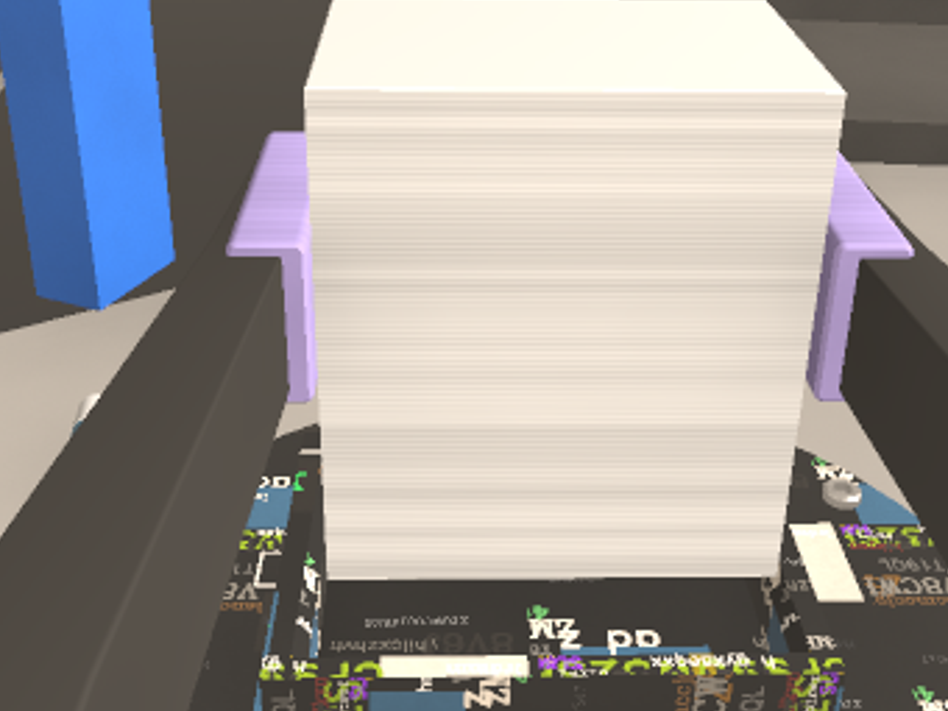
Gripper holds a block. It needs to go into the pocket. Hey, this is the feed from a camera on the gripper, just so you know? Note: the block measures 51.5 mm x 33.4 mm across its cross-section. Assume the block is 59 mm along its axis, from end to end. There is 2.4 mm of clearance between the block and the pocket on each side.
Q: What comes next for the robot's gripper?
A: It's lined up and straight, so slide it straight in.
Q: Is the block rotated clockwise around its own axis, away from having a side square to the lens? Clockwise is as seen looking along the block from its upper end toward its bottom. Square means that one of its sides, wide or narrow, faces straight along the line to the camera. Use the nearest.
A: No
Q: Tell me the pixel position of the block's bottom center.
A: [543, 489]
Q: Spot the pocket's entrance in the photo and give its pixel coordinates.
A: [540, 537]
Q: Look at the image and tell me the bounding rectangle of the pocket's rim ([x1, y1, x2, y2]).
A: [307, 450, 792, 646]
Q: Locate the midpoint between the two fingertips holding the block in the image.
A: [547, 203]
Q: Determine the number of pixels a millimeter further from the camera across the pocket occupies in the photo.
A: 5.0
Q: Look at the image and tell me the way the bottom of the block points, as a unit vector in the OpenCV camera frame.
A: [-0.02, 0.91, 0.42]
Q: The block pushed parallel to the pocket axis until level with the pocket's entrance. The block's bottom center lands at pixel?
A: [541, 539]
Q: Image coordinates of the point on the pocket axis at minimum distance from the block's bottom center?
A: [542, 488]
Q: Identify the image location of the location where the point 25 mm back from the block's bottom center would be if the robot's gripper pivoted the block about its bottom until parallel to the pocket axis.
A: [550, 316]
